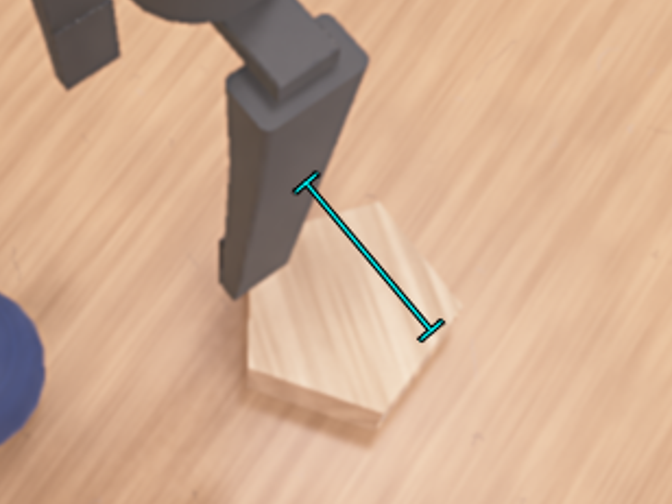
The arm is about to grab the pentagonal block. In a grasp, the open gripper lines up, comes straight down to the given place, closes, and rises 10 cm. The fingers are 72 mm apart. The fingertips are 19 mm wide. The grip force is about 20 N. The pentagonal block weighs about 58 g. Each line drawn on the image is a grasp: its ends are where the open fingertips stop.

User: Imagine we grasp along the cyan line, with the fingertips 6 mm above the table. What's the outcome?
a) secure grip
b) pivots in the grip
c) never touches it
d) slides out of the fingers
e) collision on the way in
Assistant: e
